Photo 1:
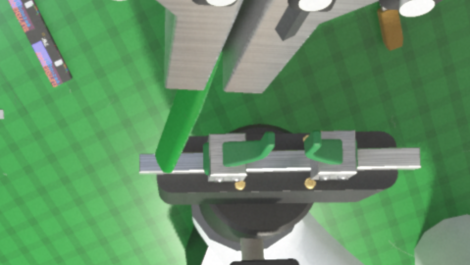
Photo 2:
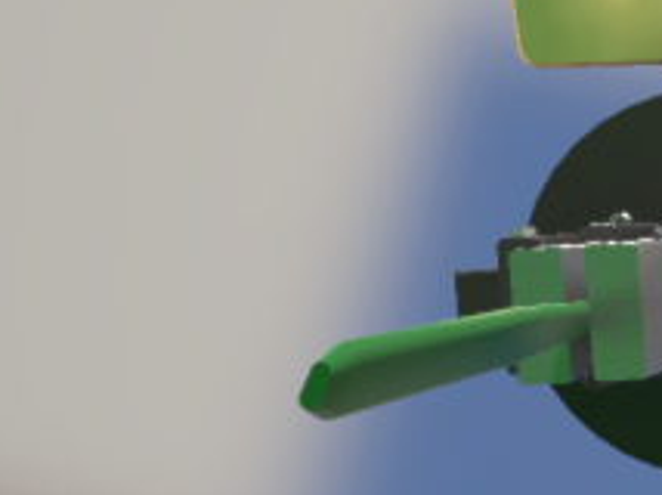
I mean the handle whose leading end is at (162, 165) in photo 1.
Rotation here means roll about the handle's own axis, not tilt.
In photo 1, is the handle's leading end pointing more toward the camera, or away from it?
Away

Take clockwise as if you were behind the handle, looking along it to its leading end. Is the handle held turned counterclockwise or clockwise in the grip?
Counterclockwise
